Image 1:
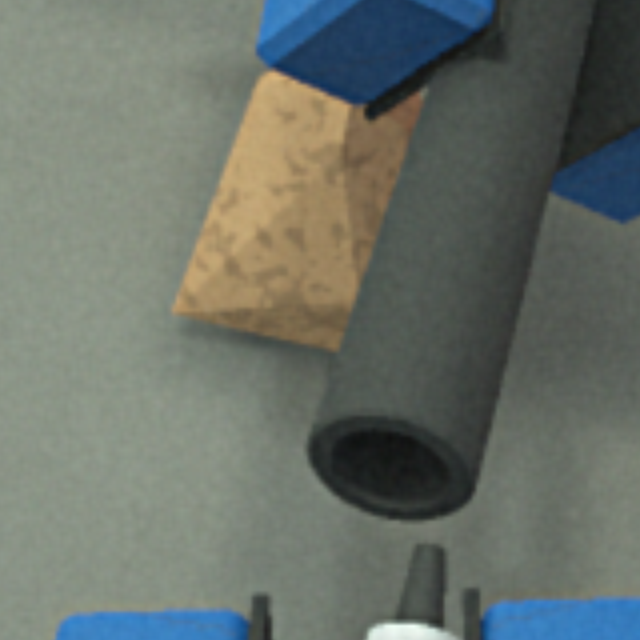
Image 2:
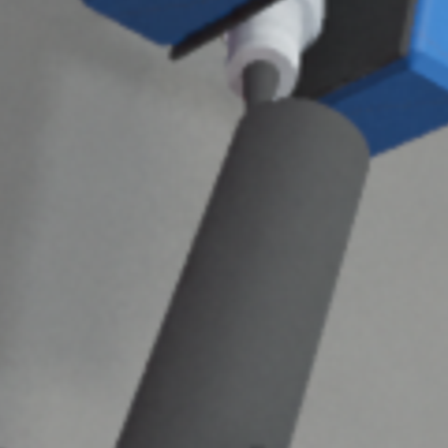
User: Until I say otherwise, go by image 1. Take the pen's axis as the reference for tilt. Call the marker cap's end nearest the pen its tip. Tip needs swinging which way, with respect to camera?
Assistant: Away from the camera.
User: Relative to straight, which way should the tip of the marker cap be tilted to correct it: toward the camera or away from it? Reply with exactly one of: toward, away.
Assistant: away
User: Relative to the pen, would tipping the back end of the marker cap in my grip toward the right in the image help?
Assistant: No
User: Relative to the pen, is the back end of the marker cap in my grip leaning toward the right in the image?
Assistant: Yes
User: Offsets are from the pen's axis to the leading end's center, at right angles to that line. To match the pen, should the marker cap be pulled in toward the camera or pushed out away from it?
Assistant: Pushed out
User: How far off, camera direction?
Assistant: 1.8 mm too close to the camera.
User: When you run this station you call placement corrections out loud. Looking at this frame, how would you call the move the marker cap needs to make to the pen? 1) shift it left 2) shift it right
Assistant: 2
